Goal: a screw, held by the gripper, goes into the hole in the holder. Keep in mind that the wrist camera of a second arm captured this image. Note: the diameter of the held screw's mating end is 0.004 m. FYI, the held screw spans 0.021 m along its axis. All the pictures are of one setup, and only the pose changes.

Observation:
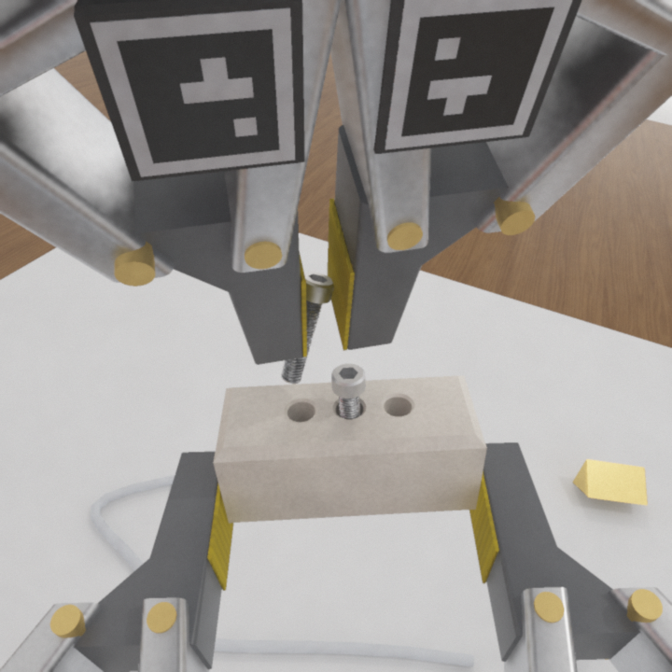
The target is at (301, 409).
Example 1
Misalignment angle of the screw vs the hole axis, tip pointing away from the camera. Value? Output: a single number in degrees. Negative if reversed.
-9
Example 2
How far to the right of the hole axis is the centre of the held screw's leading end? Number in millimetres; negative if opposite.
-1

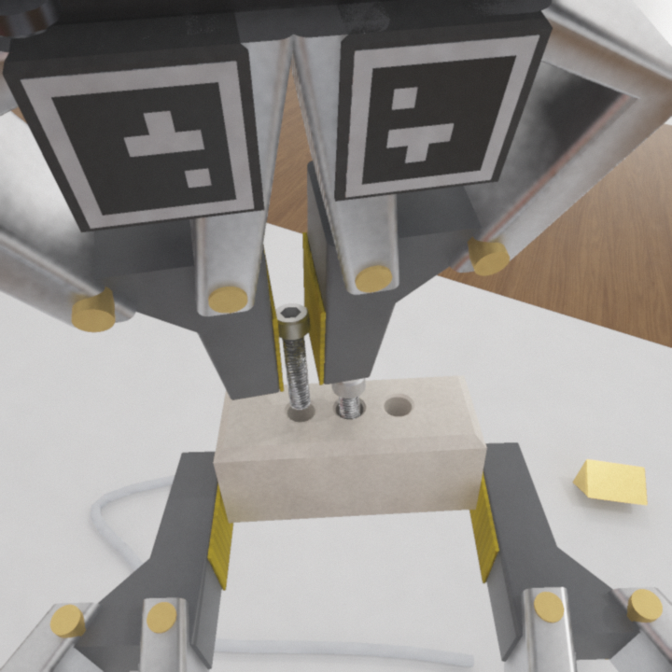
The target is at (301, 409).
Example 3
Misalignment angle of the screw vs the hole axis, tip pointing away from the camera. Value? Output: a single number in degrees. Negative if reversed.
0
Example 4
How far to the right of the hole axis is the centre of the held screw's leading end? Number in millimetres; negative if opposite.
0

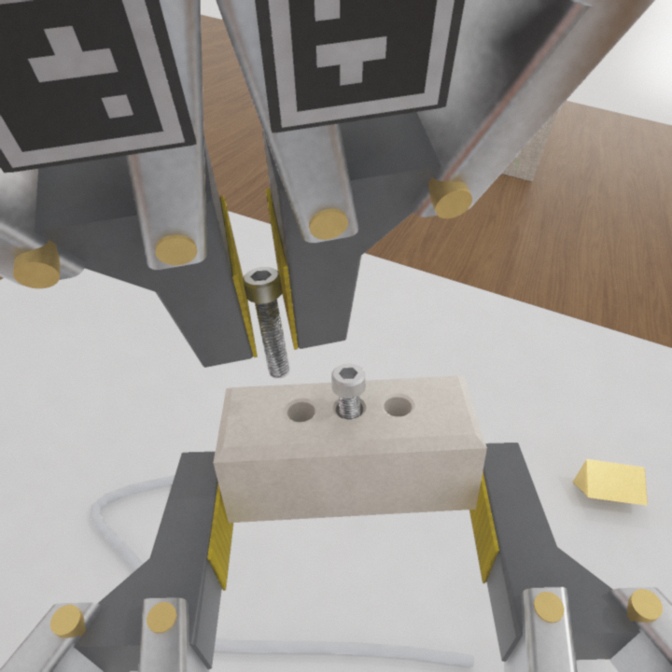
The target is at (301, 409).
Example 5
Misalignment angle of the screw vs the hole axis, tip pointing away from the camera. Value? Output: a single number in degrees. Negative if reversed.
0
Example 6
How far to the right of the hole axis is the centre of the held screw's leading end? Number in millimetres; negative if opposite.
-3

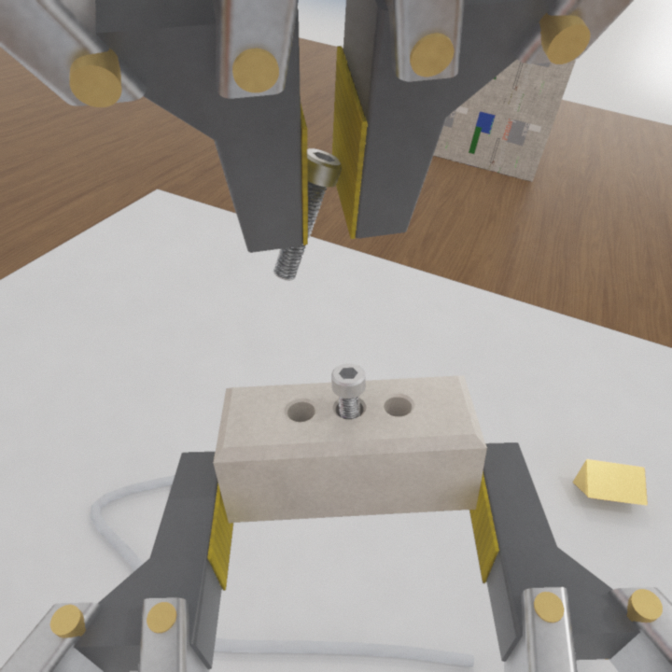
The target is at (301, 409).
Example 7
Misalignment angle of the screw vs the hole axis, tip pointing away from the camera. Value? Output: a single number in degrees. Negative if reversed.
-1
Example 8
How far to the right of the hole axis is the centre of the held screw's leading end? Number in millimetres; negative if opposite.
0

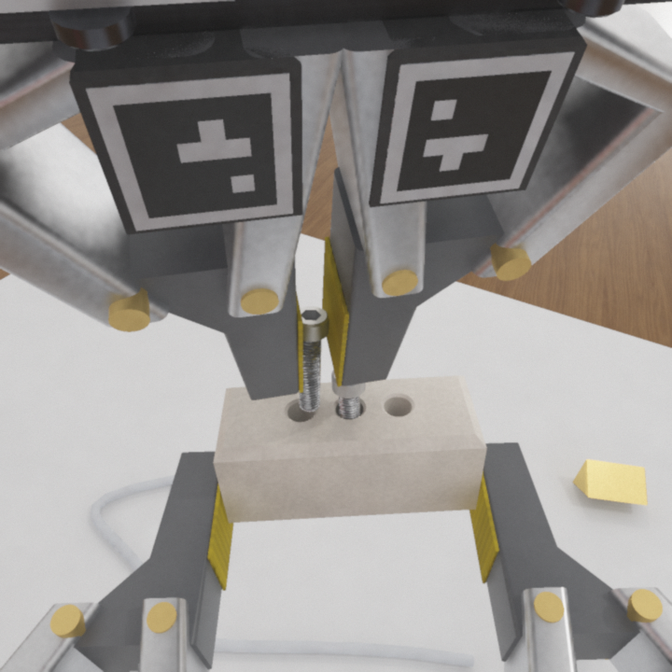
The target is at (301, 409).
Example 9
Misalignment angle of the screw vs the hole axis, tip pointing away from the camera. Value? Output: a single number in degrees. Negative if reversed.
-1
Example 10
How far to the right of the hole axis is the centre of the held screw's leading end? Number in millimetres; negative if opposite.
2

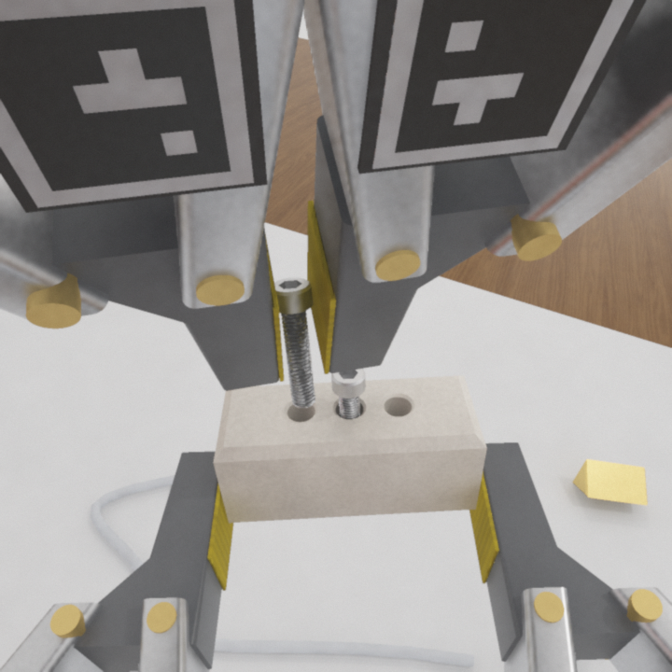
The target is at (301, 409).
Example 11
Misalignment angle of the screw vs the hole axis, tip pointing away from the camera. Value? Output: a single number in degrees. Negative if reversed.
-10
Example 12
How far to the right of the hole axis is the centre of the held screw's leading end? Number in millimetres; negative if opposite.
1
